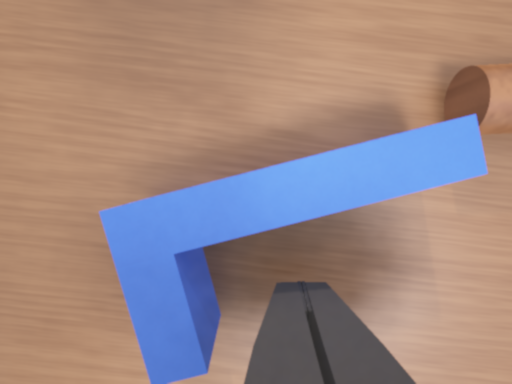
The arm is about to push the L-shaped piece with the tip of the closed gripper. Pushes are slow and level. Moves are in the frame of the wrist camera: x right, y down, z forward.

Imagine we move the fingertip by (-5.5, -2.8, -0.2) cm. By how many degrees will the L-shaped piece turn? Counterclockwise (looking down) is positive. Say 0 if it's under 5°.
-33
